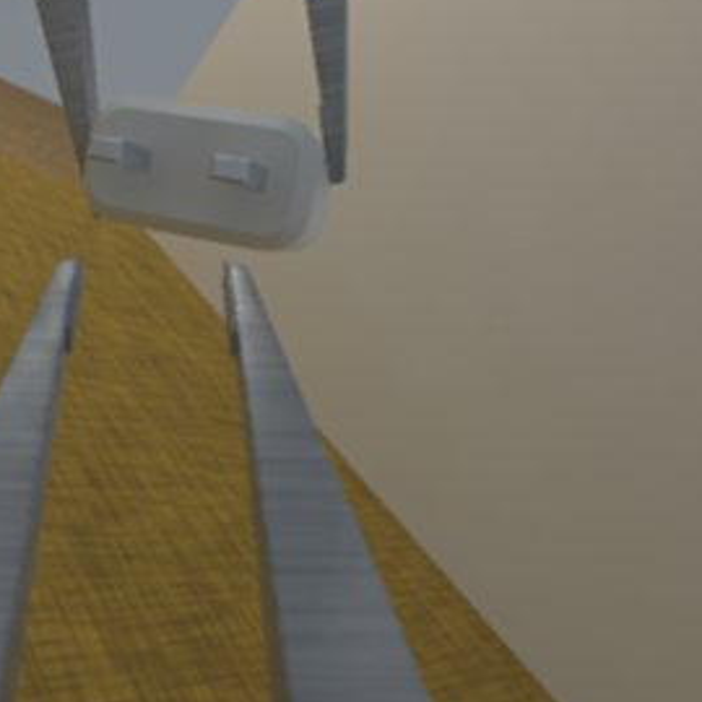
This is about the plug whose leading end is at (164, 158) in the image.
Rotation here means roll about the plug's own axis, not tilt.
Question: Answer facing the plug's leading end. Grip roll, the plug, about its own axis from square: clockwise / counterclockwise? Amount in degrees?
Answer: clockwise, 17.5°
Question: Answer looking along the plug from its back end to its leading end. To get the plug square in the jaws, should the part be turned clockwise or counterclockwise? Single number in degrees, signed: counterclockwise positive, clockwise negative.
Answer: -17.5
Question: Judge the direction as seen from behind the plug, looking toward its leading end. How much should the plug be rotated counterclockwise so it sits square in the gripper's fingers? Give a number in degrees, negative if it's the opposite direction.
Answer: -17.5
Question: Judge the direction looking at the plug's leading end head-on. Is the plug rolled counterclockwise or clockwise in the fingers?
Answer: clockwise
